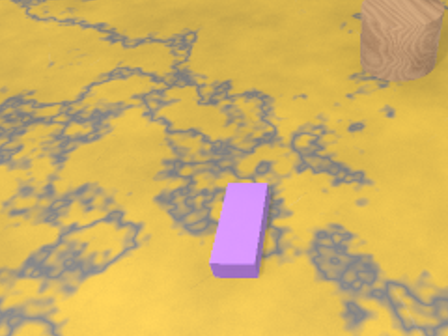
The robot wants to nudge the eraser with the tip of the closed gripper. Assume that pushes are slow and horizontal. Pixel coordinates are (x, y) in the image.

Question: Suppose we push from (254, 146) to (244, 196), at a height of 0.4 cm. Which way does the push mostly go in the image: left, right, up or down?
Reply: down

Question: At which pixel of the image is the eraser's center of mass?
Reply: (242, 227)

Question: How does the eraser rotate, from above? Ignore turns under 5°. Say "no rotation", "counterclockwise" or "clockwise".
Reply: no rotation
